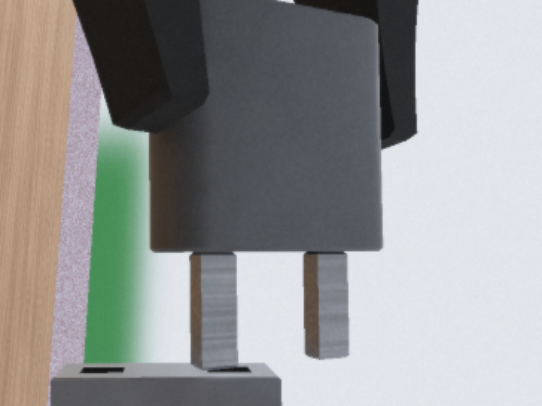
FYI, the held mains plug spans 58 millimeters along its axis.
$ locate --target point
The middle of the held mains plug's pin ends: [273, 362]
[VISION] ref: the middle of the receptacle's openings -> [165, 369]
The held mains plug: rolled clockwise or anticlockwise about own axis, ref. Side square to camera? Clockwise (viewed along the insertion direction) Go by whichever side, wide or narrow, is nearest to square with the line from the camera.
anticlockwise
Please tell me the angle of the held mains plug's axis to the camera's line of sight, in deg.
80
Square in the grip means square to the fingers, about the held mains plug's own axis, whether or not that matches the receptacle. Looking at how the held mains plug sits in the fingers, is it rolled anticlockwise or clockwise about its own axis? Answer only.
clockwise
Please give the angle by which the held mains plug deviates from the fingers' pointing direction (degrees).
10
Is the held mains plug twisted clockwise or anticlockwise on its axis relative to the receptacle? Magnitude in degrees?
24° anticlockwise
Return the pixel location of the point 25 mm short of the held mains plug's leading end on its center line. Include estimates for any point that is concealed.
[270, 211]
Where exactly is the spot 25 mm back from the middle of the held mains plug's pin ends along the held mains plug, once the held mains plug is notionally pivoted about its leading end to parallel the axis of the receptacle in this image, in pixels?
[270, 211]
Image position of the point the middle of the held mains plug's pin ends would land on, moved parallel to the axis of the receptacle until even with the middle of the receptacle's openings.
[273, 376]
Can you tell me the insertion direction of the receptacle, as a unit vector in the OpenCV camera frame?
[0.01, 1.00, -0.04]
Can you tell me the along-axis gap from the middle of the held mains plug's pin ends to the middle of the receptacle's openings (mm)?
2.3
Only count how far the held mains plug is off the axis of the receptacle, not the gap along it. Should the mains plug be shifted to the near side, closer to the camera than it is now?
No
